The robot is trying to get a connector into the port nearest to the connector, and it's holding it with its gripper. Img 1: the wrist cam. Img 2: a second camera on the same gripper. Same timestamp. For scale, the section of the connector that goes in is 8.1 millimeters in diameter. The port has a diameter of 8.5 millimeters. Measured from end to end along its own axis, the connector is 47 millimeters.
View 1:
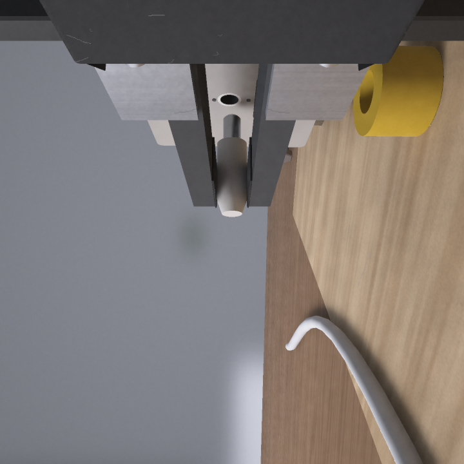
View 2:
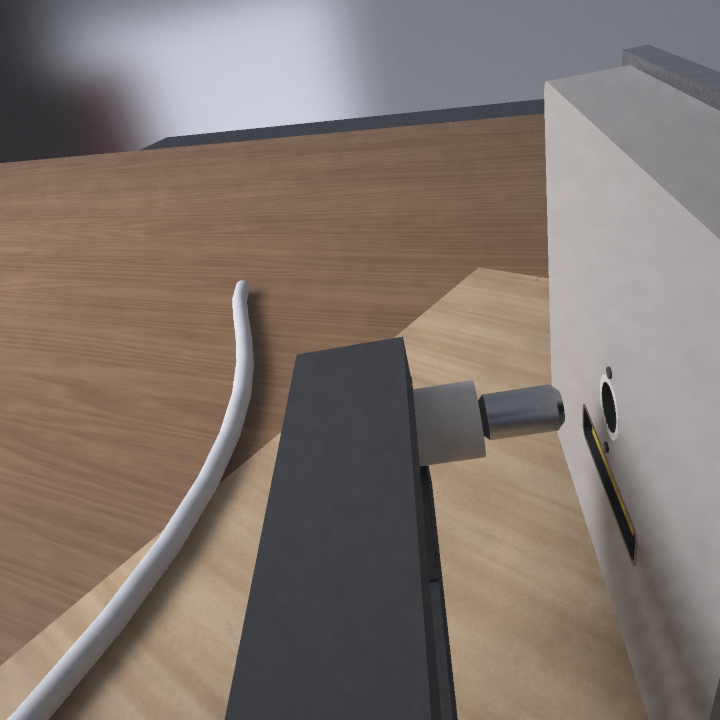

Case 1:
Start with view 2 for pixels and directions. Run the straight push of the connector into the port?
Not yet. Tilt the connector's back end 2° up in the image, pivoting on its tip. Shift the connector 1.0 mm down in the image and 3.2 mm toward the camera. Then guide it straight in.
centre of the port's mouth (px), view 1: [229, 99]
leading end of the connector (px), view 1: [232, 117]
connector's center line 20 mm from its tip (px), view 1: [232, 156]
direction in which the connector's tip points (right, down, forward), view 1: [0.00, -0.97, 0.25]
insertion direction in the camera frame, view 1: [0.01, -0.98, 0.22]
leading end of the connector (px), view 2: [560, 406]
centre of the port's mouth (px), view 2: [609, 407]
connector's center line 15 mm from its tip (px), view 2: [473, 419]
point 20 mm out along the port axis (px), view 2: [486, 420]
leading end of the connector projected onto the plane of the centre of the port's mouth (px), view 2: [603, 401]
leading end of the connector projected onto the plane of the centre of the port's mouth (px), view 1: [232, 103]

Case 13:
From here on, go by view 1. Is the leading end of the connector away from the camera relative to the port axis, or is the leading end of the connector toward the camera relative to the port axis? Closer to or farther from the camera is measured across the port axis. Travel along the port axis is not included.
away

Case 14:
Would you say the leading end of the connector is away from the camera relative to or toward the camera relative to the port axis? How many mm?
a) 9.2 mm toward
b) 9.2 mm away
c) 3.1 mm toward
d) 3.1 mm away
d

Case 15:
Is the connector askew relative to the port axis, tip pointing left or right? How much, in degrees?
left, 1°
